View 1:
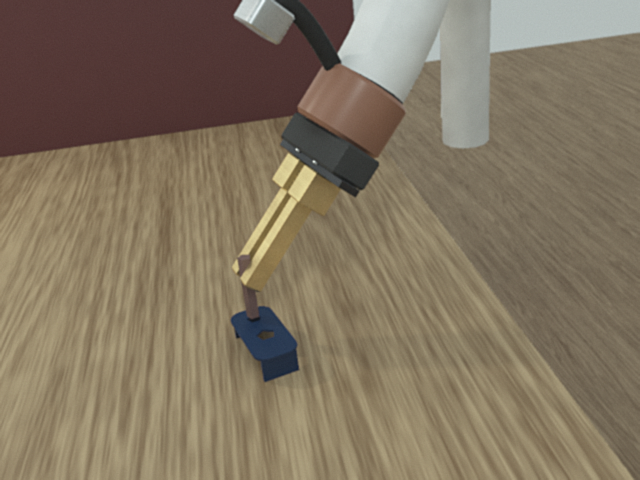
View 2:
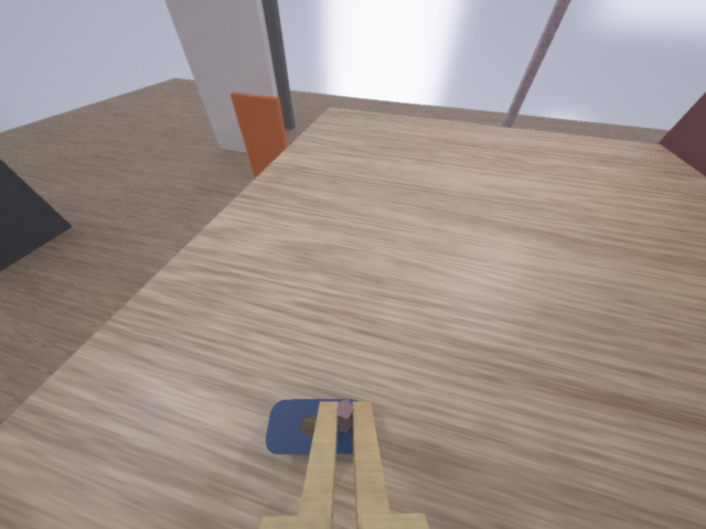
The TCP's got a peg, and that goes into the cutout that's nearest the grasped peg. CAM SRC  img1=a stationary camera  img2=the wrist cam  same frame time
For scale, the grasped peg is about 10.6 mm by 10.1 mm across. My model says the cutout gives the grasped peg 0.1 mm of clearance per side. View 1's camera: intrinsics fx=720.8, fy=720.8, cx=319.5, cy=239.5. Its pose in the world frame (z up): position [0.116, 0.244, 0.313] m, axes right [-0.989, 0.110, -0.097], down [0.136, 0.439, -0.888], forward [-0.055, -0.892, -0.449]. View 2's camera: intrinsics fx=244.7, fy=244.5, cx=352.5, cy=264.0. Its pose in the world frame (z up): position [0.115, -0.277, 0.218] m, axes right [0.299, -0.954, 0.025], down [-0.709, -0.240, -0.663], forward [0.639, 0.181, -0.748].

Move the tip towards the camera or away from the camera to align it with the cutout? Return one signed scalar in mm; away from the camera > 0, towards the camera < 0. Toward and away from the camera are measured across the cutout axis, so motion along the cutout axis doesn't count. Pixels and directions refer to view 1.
0
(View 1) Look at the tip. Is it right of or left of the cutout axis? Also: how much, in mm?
0 mm
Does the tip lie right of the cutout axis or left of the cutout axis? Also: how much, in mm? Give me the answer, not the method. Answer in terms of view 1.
0 mm
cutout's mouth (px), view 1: [254, 318]
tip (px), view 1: [253, 315]
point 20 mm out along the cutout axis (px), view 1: [250, 297]
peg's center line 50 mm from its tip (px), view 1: [244, 262]
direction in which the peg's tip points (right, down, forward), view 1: [0.10, 0.89, 0.45]
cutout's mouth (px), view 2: [344, 425]
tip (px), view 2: [344, 424]
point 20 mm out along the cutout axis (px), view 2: [344, 420]
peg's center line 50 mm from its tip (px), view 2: [344, 410]
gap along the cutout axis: 3 mm
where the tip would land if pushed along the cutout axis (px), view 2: [344, 425]
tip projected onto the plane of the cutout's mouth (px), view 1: [254, 318]
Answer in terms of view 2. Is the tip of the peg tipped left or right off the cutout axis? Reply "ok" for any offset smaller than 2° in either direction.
ok
